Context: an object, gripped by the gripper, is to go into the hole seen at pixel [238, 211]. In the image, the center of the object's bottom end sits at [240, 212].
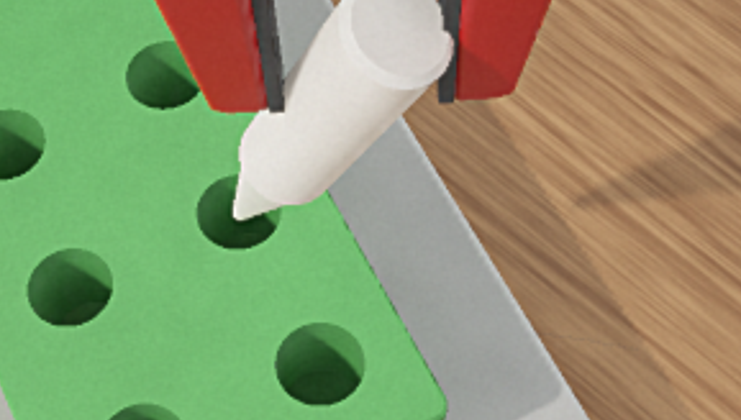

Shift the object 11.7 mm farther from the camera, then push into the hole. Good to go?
No. Tilt the object's top 19 degrees left and 13 degrees farther from the camera, pivoting on its lower end. Then make that move, and push it straight in.
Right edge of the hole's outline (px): [280, 204]
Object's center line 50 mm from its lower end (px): [363, 69]
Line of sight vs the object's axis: 25 degrees
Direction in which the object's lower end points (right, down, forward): [-0.29, 0.22, 0.93]
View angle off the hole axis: 29 degrees
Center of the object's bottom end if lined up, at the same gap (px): [227, 146]
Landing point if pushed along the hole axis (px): [250, 273]
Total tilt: 23 degrees
